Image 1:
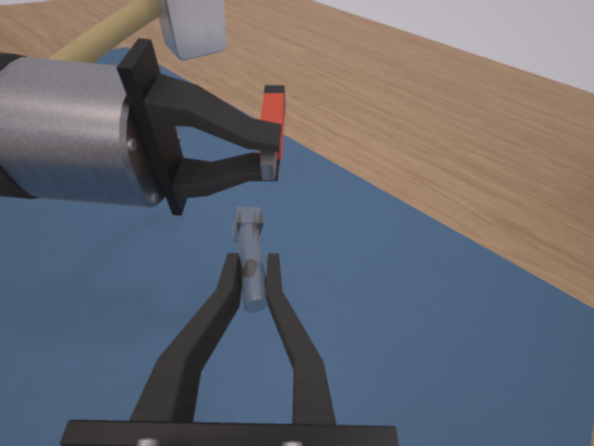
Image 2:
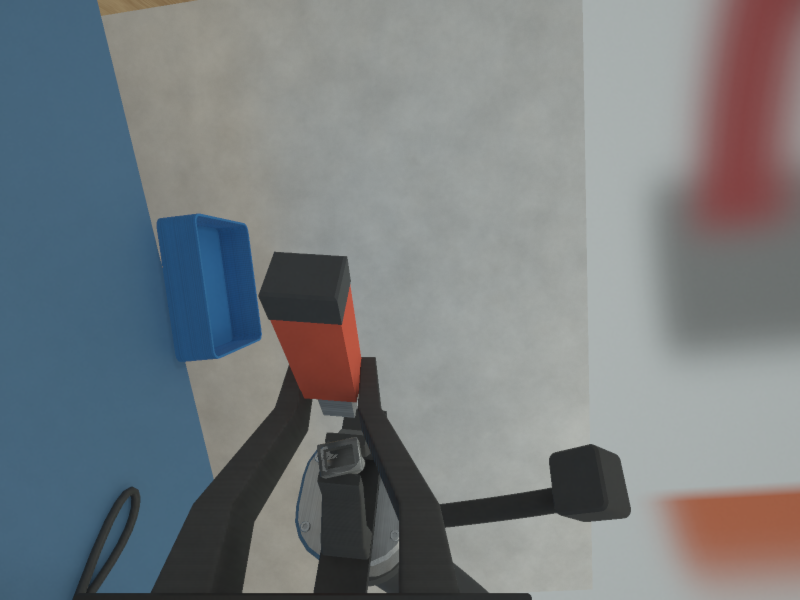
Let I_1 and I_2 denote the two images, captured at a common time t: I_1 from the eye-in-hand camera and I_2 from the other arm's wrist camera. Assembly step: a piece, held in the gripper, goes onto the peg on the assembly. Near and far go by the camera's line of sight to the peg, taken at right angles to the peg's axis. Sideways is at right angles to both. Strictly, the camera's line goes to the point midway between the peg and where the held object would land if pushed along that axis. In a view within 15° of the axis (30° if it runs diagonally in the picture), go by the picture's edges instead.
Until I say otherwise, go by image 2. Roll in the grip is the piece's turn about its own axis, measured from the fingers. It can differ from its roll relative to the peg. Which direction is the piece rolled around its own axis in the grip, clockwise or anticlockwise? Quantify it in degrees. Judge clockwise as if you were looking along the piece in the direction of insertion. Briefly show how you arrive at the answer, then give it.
Across its leading end, its midline runs from (318, 461) to (359, 452)
Square in the fingers, that would run from (318, 454) to (359, 458)
So it's rolled about 17° clockwise
Answer: Clockwise, 17°

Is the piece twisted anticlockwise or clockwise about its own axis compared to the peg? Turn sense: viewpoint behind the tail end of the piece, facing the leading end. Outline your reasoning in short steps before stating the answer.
Across its leading end, its midline runs from (318, 461) to (359, 452)
Matched to the peg, that would run from (318, 454) to (359, 458)
So it's rolled about 16° clockwise
Answer: Clockwise

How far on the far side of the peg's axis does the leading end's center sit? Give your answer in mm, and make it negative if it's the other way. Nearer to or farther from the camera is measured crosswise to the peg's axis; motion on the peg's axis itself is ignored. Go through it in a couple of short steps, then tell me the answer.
Image 2: leading end at (338, 456), peg at (340, 407)
Image 1: leading end at (246, 217), peg at (267, 172)
Let g be the gap along the axis, d the offset away from image 2's camera, and s the offset to the right in image 2
s ≈ -5.6 mm
In image 2 it looks 16.3 mm out along the axis: 0.41 g - 0.91 d - 0.04 s = 16.3
In image 1 it looks 20.4 mm out along the axis: 0.7 g + 0.22 d - 0.68 s = 20.4
Solving: g = 25.6 mm, d = -6.1 mm
Answer: -6.1

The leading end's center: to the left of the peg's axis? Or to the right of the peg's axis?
Left

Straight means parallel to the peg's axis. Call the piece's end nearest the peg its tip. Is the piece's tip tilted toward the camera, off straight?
Yes.

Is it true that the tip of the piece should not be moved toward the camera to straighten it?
Yes

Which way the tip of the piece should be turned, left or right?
It should be turned to the right.
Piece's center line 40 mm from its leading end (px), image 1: (256, 302)
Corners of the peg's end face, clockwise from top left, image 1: (260, 165), (273, 165), (275, 180), (262, 180)
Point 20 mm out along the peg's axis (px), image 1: (264, 204)
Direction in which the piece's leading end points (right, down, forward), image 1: [-0.18, -0.80, 0.56]
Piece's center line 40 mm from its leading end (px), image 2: (349, 465)
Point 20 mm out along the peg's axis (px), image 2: (347, 429)
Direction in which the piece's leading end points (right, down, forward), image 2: [0.01, -0.43, -0.90]
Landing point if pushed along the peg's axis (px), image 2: (329, 430)
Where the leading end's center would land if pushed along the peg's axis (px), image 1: (251, 175)
